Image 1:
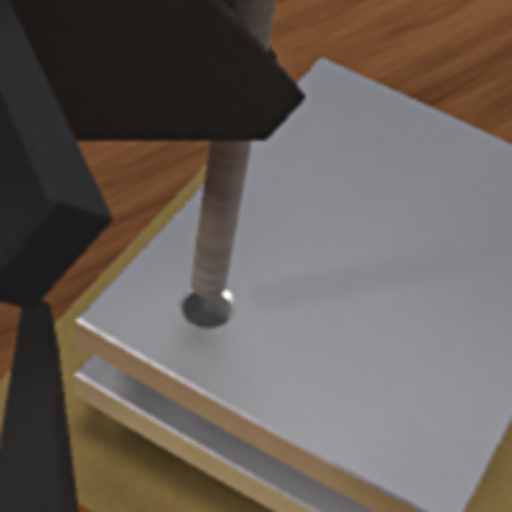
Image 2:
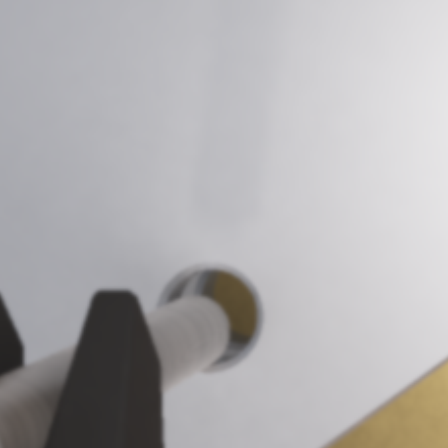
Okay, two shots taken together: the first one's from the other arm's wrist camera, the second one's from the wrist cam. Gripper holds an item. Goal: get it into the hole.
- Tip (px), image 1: (208, 283)
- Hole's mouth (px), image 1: (207, 306)
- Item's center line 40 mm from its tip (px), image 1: (241, 74)
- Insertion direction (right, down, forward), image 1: [-0.10, 0.76, 0.64]
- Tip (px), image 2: (193, 332)
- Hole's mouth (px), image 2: (209, 317)
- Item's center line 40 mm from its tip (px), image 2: (33, 417)
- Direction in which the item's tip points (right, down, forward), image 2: [0.00, 0.10, 0.99]
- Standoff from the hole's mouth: 5.6 mm
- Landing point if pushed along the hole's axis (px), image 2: (209, 323)
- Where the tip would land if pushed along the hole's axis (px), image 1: (204, 307)
